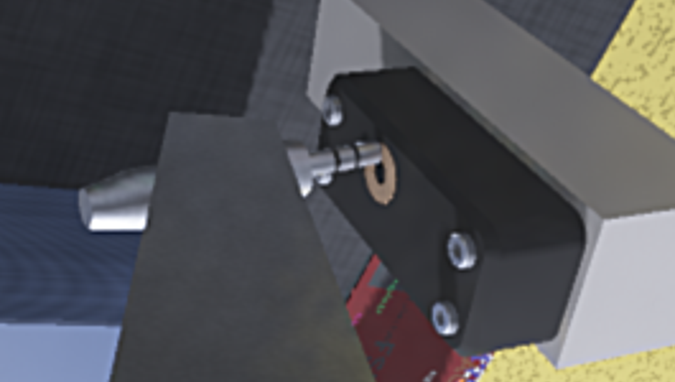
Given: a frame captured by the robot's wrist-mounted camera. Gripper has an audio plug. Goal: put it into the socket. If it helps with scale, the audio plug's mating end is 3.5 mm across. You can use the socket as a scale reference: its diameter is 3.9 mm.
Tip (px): (378, 150)
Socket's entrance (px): (380, 172)
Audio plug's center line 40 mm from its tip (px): (134, 199)
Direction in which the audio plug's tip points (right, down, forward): [0.90, -0.17, 0.40]
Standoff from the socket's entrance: 0 mm
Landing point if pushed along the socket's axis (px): (379, 150)
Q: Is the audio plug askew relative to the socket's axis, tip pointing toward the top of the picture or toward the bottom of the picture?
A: Up
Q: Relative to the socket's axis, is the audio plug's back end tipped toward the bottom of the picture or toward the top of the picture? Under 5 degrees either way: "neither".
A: neither
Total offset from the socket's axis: 3 mm
